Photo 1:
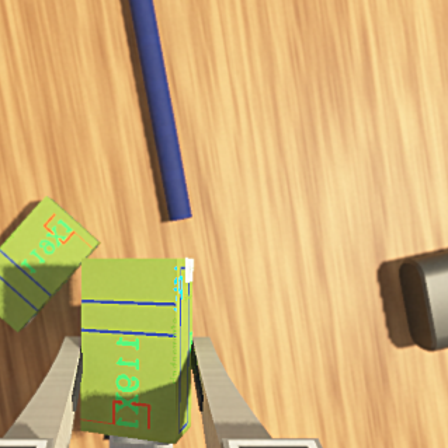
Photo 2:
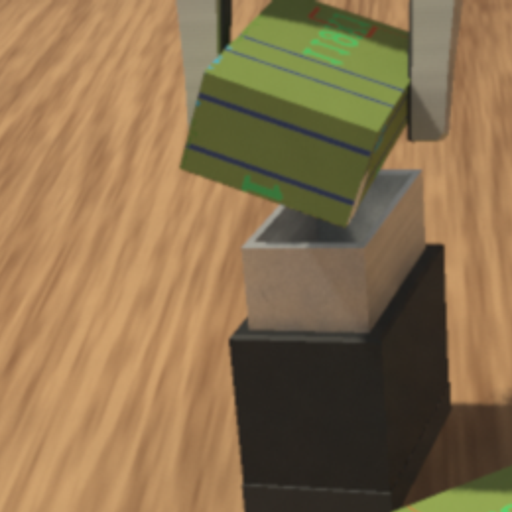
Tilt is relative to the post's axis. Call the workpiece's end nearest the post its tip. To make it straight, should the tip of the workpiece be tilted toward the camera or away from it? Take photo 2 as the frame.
The tip should be tilted 7° toward the camera.
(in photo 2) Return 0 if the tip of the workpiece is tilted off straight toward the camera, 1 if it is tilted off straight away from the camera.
1
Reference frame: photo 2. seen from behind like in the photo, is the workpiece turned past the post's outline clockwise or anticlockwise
anticlockwise
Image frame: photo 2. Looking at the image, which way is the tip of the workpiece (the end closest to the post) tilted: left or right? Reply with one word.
left
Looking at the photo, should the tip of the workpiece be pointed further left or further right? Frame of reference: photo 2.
It should be pointed further right.
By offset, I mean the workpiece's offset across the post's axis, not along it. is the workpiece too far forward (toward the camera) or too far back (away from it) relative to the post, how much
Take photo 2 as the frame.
too far forward, 18 mm
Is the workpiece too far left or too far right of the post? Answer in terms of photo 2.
left
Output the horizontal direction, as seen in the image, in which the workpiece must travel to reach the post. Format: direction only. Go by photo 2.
right
